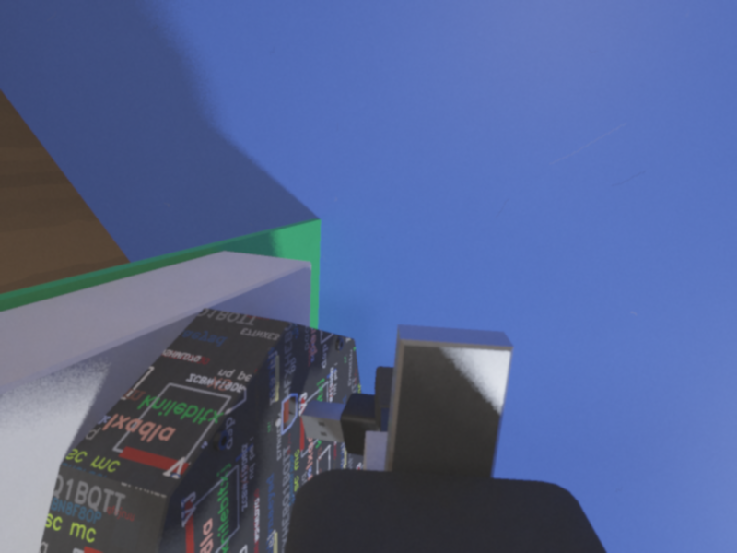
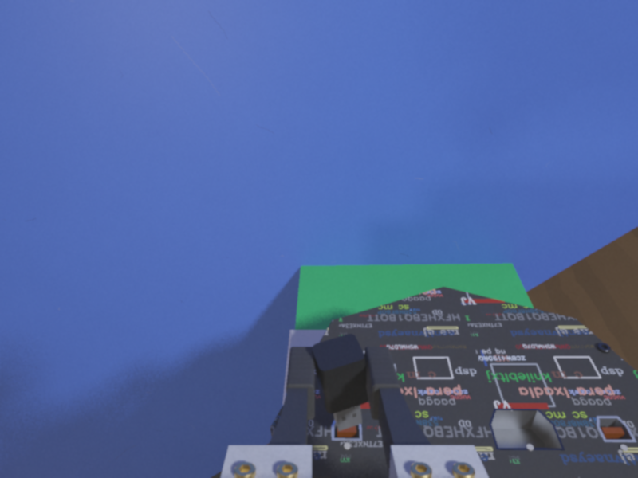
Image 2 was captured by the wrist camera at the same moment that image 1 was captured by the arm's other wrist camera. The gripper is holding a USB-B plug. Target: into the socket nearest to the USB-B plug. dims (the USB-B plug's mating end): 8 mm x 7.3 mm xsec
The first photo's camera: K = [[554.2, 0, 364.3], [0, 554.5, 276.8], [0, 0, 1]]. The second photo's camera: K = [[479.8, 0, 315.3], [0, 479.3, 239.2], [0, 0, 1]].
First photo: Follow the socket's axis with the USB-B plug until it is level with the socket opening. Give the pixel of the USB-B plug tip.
(288, 412)
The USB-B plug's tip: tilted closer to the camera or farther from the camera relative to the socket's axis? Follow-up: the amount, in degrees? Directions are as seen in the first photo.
Farther, 2°
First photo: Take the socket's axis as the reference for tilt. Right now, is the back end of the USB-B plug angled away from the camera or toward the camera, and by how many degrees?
Toward the camera, 2 degrees
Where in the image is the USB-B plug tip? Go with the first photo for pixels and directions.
(308, 416)
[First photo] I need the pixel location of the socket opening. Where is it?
(289, 411)
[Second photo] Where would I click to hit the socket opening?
(346, 427)
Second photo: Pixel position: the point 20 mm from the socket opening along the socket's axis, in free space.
(346, 390)
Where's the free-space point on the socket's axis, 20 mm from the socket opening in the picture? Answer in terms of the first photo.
(356, 426)
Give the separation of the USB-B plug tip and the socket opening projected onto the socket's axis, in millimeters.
6.0 mm
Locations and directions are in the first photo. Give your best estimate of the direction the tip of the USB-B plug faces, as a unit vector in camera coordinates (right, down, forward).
[-0.94, -0.04, 0.33]
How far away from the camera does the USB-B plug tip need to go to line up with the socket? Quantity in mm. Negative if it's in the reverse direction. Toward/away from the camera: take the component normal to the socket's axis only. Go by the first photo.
0.3
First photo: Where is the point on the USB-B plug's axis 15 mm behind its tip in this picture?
(360, 423)
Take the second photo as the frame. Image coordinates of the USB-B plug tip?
(346, 418)
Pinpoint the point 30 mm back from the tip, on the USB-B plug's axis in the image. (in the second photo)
(338, 356)
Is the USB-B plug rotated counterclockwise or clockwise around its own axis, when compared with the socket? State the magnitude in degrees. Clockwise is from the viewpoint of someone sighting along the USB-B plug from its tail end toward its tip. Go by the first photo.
Counterclockwise, 18°
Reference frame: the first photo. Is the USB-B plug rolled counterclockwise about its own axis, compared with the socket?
Yes
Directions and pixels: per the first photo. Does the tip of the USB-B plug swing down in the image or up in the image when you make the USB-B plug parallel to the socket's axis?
Up
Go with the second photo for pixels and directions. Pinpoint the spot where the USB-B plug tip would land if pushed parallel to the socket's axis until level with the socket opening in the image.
(347, 428)
